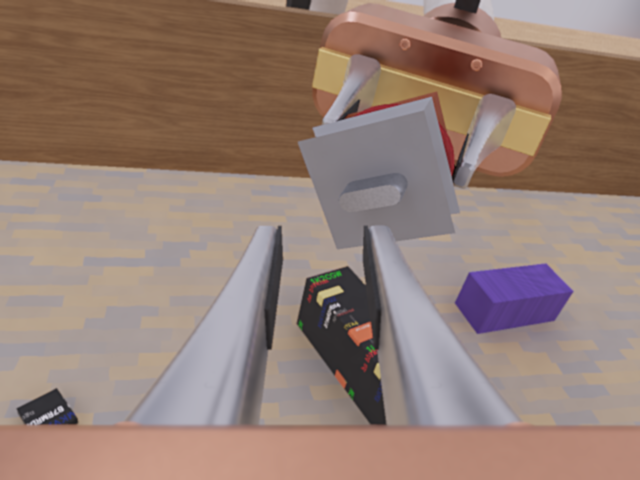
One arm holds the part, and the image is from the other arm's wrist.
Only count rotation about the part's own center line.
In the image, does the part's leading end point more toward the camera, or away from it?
Toward
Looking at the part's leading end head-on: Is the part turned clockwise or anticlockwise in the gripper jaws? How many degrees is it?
32° anticlockwise
